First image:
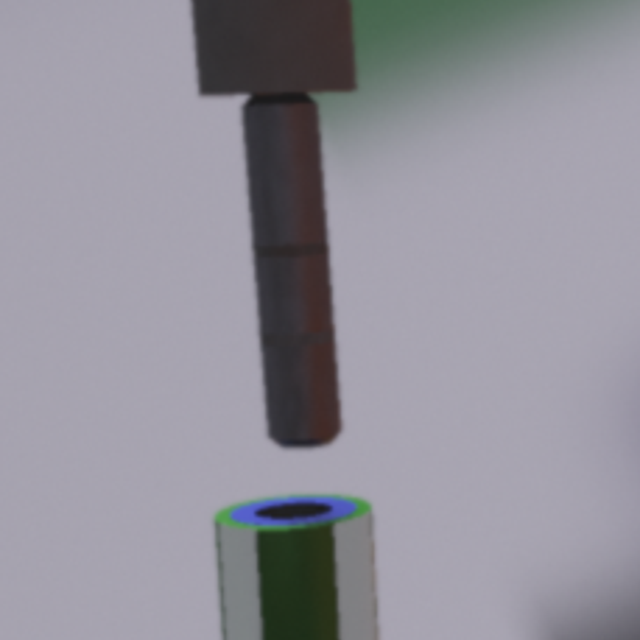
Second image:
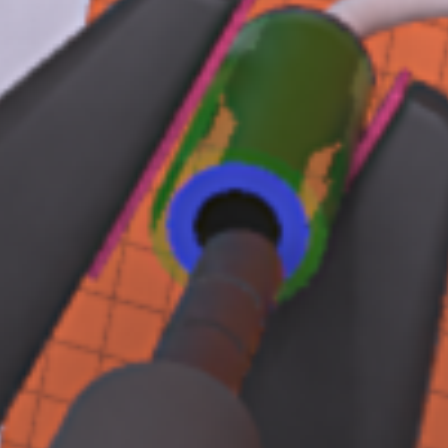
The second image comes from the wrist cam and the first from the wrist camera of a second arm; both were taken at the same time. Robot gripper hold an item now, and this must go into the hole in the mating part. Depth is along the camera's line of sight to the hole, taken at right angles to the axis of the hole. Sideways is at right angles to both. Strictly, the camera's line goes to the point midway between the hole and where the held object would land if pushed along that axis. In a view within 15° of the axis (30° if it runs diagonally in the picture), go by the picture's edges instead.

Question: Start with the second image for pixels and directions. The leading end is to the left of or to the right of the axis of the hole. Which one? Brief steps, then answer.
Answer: Leading end at (243, 264), hole at (237, 229)
Gap along the axis ≈ 5.8 mm
Pushed straight in, it lands at (255, 232)
Its miss has a component of 17.7 px right
Scale that way ≈ 13.33 px/mm
Offset = 17.7 / 13.33 = 1.3 mm
Answer: Right
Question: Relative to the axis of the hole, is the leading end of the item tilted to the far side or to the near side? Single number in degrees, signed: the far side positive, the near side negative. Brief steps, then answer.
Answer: If it were straight, the item would be seen about 26° from end-on
It's seen about 26° from end-on
Its tail end leans 26 - 26 = 0°
Answer: 0
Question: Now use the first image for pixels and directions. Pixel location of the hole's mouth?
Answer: (293, 511)
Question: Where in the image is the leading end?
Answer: (306, 444)
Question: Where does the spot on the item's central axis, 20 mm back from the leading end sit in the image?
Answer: (288, 212)
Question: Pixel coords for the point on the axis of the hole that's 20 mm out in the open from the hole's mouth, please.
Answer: (280, 282)
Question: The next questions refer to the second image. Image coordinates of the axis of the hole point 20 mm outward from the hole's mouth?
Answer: (191, 344)
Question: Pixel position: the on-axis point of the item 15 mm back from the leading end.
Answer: (204, 351)
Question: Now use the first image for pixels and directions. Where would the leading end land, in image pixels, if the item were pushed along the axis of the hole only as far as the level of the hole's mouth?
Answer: (309, 509)
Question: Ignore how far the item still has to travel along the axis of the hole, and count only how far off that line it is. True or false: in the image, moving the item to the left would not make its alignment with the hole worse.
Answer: True
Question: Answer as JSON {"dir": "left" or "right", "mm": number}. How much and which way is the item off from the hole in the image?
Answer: {"dir": "right", "mm": 1.3}
